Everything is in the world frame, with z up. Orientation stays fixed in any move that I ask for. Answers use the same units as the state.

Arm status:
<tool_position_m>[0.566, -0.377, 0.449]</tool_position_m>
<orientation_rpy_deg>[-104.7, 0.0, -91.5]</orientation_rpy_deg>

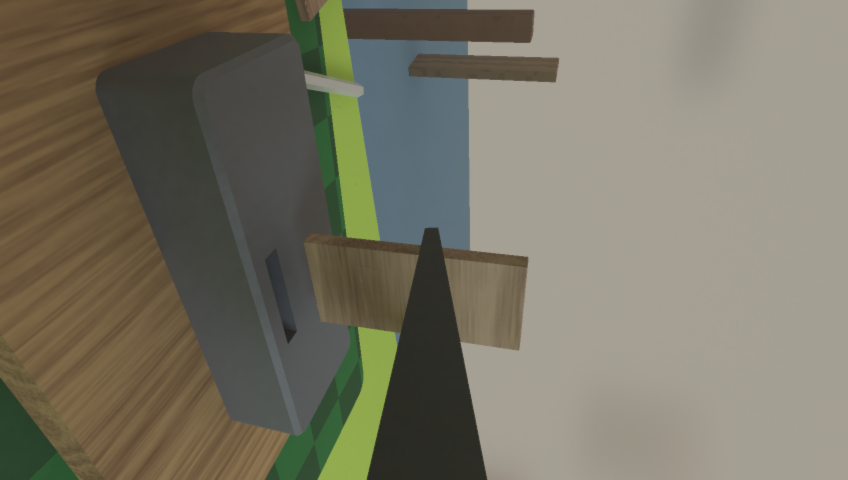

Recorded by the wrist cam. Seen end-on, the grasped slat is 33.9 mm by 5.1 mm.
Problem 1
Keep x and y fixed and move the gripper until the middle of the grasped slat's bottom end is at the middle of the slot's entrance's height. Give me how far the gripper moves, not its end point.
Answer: [0.000, 0.000, -0.006]
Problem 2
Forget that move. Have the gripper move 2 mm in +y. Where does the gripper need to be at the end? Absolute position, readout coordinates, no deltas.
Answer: [0.566, -0.375, 0.449]
